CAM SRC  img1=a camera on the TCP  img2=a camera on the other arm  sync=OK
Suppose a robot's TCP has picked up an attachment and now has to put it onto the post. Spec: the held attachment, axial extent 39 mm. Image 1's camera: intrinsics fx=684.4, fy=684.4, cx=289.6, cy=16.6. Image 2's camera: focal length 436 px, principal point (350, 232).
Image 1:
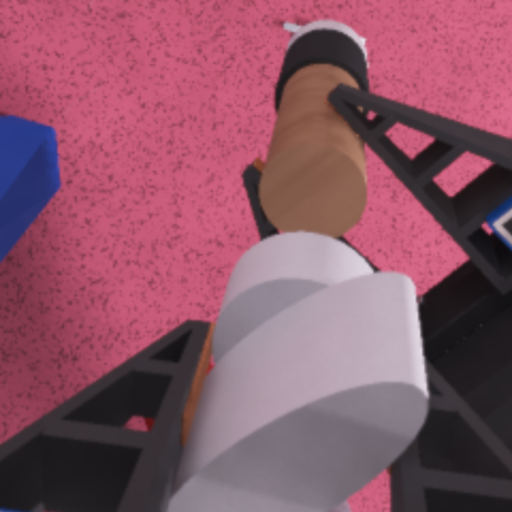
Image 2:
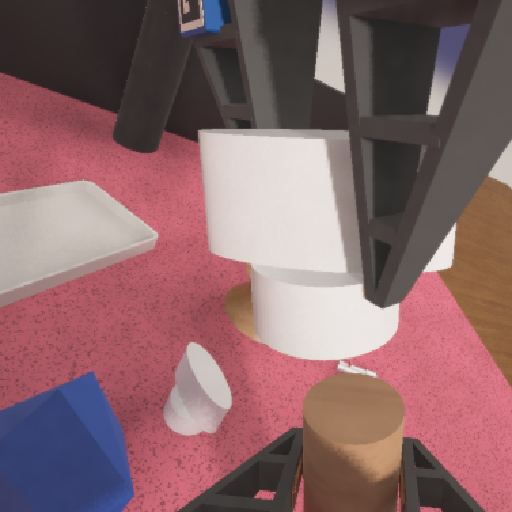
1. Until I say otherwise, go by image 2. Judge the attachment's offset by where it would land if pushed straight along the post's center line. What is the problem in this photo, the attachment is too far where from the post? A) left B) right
A
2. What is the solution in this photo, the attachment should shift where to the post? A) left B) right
B
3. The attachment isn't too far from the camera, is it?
No, it isn't.
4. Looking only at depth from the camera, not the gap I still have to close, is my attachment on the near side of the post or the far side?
It's on the near side.
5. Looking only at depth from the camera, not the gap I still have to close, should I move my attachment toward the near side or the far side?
Toward the far side.
